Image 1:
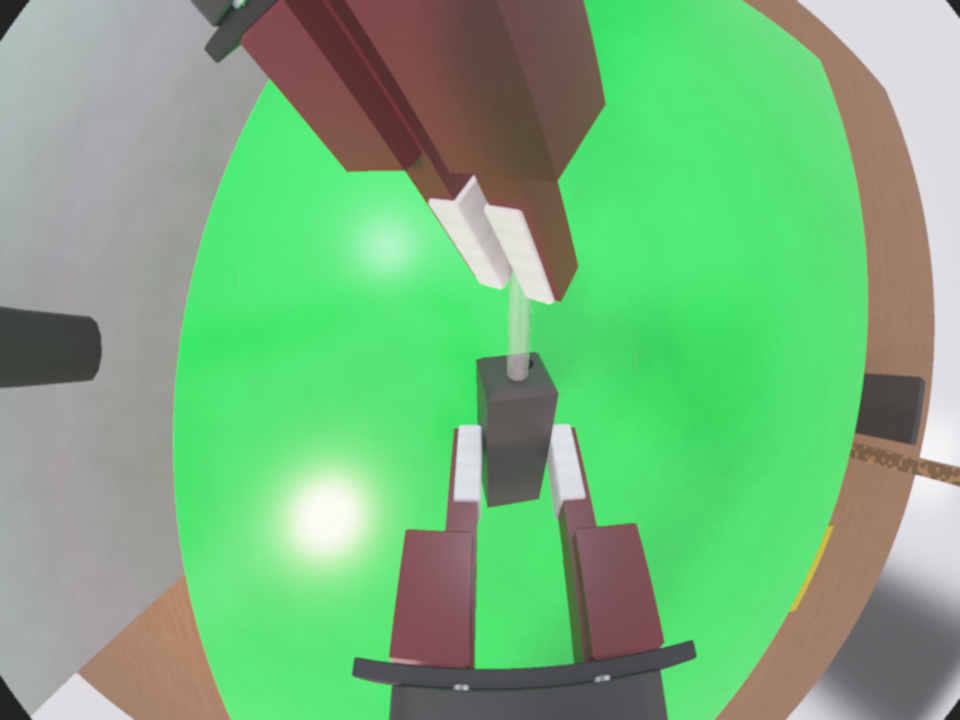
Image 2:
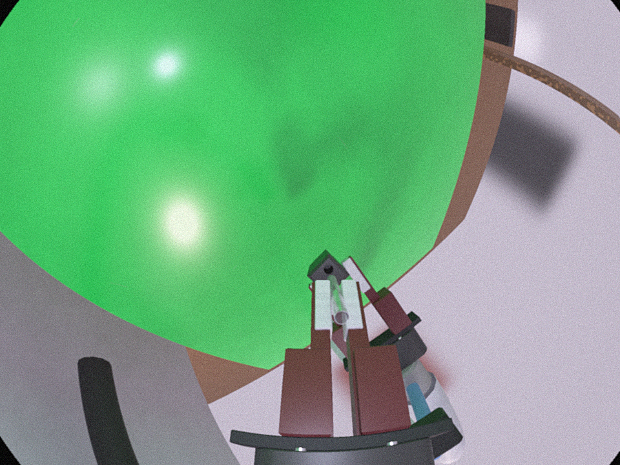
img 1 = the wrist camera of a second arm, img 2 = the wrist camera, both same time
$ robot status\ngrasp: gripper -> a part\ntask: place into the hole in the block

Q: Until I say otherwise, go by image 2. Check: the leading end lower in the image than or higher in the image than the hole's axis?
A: lower
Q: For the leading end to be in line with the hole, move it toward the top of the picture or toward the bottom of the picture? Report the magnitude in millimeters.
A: 7.7 mm up
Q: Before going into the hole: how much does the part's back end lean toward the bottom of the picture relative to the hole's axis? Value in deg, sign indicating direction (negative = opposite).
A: 2
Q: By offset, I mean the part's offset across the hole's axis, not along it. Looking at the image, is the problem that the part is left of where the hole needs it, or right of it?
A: It's right of it.
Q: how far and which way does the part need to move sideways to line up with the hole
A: 2.4 mm left
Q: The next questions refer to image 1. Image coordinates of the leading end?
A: (517, 373)
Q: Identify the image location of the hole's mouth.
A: (523, 363)
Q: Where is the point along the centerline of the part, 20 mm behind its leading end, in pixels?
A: (519, 323)
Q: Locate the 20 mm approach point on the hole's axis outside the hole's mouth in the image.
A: (526, 313)
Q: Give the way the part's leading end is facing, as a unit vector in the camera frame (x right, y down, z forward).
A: [0.02, 0.79, 0.61]
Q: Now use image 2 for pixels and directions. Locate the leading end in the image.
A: (331, 279)
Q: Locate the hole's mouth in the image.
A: (328, 269)
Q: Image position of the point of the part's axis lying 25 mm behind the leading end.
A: (333, 287)
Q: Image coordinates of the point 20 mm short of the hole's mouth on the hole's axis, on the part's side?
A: (329, 273)
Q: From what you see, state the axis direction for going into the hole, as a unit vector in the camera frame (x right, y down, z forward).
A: [0.01, 0.02, 1.00]
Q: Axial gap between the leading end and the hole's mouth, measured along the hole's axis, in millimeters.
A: 1.2 mm
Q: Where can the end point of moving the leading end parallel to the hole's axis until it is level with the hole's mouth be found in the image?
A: (331, 279)
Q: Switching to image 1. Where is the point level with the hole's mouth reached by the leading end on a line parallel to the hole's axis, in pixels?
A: (517, 376)
